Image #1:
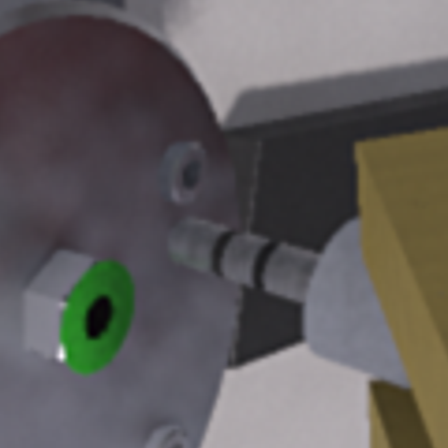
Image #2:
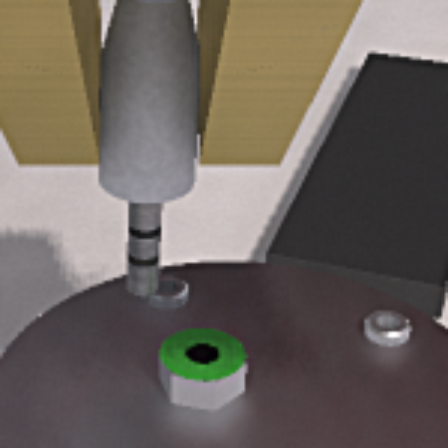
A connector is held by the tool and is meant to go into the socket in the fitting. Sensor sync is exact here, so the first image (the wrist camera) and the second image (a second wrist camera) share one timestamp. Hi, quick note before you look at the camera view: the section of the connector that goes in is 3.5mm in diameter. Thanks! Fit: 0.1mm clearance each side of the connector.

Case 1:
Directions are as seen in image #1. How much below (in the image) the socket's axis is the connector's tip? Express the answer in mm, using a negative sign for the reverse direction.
-8
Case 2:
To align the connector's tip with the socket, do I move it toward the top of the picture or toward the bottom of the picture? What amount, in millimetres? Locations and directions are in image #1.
8 mm down
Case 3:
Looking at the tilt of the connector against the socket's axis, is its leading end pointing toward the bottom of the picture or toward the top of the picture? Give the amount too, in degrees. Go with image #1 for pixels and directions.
2.1 degrees up
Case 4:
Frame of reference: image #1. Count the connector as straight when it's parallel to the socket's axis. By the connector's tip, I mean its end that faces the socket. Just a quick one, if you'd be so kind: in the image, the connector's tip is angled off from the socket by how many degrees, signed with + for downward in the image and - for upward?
-2.1°
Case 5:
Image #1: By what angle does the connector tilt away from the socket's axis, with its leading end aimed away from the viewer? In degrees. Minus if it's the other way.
0.0
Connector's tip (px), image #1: (177, 238)
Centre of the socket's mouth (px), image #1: (98, 317)
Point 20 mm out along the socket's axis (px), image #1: (325, 389)
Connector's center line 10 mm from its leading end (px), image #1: (293, 273)
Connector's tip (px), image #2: (142, 290)
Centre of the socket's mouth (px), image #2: (202, 353)
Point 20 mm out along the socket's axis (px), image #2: (208, 192)
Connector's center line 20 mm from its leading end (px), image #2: (148, 126)
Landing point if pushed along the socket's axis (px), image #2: (142, 332)
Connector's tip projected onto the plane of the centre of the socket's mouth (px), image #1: (117, 222)
